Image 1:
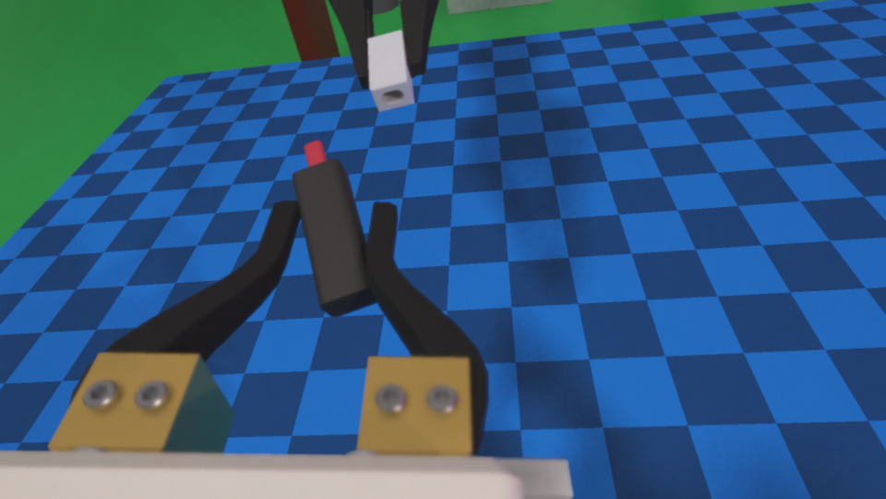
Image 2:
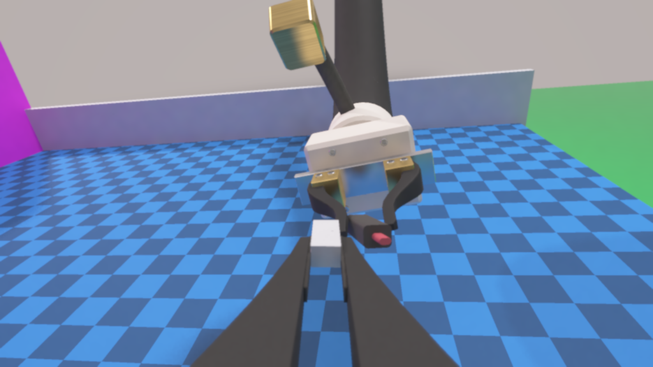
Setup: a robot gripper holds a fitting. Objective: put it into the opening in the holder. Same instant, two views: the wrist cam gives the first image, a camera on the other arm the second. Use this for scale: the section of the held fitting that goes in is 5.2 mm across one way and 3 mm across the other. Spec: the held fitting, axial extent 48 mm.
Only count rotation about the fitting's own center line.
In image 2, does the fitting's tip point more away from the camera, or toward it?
toward
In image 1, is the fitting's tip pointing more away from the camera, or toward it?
away
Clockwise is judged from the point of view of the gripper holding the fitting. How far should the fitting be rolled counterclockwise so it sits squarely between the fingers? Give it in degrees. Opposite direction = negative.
-10
